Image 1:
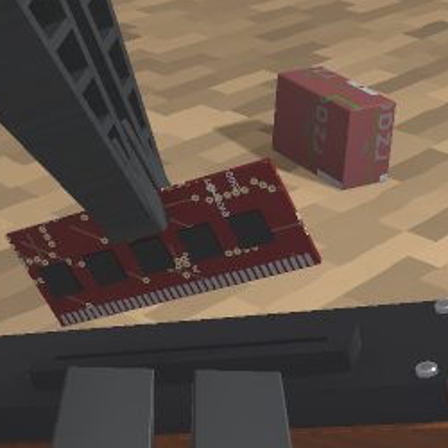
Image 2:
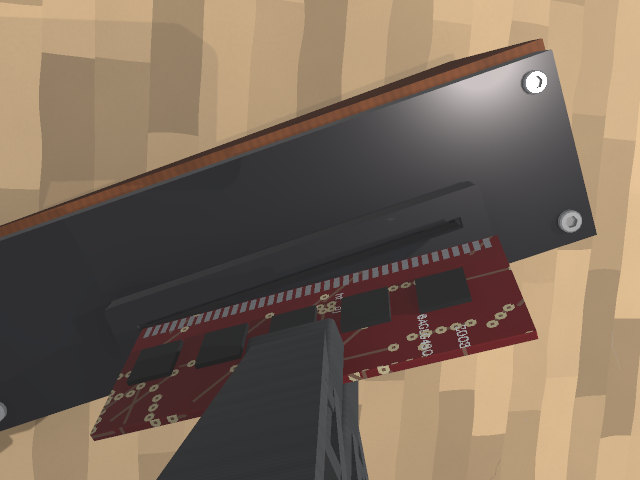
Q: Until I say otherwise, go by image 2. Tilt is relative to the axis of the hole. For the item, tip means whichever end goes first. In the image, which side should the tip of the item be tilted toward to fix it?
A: Left

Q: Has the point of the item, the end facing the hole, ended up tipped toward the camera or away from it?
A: Toward the camera

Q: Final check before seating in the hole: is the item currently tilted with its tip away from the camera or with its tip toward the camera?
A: It is tilted with its tip 14° toward the camera.

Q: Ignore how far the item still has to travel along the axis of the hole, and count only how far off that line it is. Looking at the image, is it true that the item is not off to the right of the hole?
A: No

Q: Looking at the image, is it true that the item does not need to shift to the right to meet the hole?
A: Yes

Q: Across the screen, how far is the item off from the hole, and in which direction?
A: 3 mm to the right

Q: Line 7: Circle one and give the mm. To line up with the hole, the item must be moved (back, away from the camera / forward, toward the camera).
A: Back, away from the camera, 2 mm
